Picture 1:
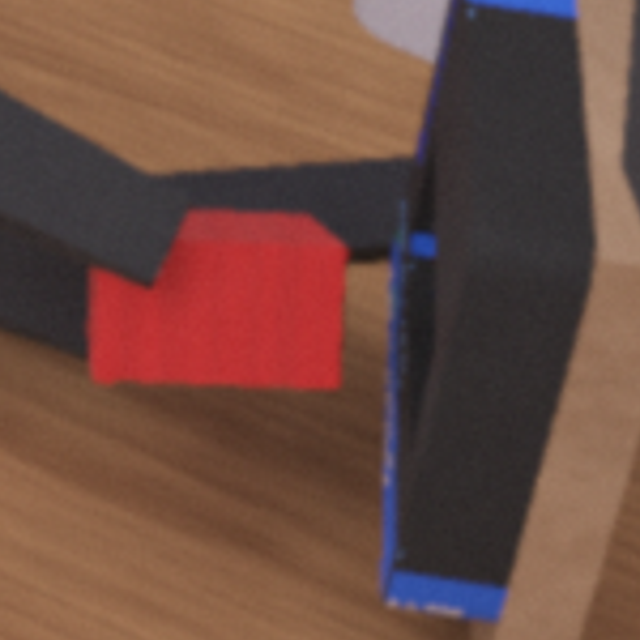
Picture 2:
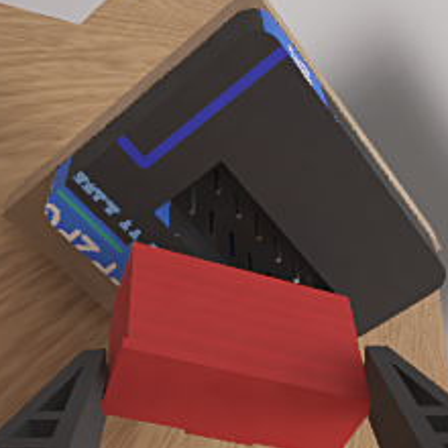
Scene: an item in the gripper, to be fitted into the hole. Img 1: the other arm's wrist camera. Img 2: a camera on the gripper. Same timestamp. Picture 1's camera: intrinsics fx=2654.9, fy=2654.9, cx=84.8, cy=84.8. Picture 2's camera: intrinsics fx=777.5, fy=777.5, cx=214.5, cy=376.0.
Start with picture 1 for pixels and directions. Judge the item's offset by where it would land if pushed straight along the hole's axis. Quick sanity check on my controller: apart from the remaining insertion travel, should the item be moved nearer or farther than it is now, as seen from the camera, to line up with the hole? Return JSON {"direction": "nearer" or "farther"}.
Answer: {"direction": "nearer"}
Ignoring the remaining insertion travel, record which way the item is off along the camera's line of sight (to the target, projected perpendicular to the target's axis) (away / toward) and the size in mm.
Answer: Away, 5 mm
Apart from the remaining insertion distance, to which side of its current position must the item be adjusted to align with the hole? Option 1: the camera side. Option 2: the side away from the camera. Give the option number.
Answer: 1
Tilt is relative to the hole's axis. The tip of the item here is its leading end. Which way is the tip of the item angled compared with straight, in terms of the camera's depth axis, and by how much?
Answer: Away from the camera, 2°
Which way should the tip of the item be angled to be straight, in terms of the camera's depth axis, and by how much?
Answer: Toward the camera, 2°
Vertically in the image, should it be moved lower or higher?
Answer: Higher
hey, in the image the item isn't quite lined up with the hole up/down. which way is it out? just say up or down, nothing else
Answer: down
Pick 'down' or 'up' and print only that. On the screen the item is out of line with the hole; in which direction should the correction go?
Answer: up
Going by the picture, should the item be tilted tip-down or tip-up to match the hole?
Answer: tip-down
